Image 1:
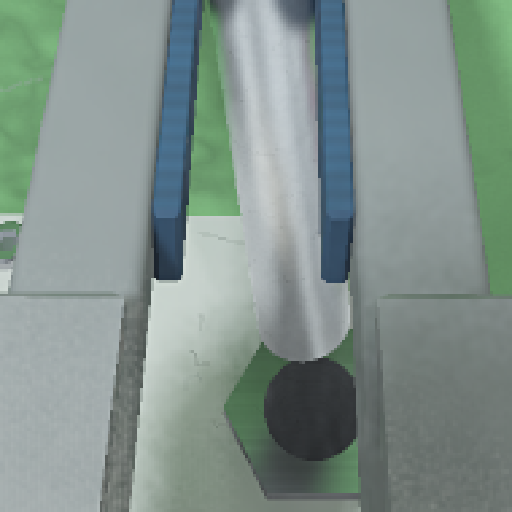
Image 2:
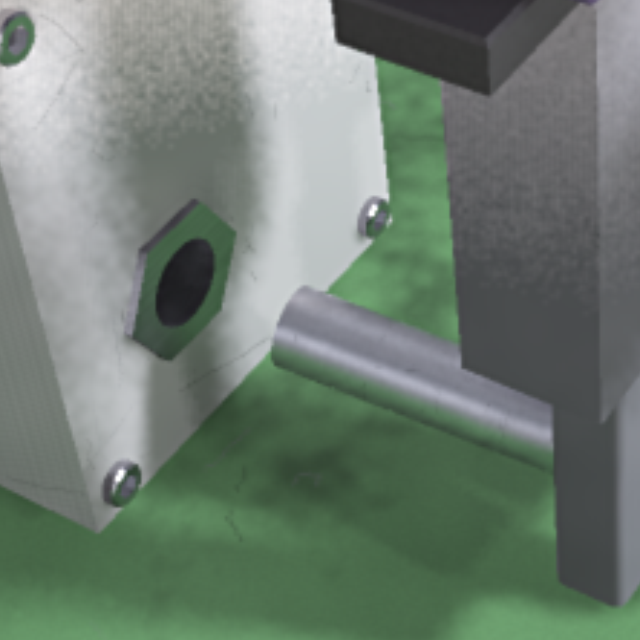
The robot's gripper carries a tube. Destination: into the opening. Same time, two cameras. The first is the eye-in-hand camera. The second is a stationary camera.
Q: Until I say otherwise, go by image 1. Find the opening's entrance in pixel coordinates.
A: (314, 406)

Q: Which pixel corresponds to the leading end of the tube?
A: (304, 317)

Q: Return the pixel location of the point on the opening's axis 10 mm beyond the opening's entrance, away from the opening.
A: (317, 362)

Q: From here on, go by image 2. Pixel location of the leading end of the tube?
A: (291, 326)

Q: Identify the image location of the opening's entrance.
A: (185, 283)

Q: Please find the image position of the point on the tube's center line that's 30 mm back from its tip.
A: (495, 404)

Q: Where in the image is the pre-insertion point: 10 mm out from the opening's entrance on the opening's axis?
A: (244, 308)

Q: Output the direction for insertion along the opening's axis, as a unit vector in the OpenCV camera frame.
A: [-0.85, -0.34, 0.41]

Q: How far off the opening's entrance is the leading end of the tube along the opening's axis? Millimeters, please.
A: 16.1 mm

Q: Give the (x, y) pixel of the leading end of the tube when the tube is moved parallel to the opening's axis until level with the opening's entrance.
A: (196, 285)

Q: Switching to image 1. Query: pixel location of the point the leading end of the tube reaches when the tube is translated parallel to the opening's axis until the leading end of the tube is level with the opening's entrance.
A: (299, 390)

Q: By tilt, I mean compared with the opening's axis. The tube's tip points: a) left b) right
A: b

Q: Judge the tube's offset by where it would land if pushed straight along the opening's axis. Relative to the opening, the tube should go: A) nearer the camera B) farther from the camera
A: A

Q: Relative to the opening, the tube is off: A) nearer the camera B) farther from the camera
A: B

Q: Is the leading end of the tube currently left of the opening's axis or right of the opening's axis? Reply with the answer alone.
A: Left

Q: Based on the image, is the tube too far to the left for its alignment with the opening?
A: Yes

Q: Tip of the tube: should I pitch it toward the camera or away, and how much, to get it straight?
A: Away, 6°
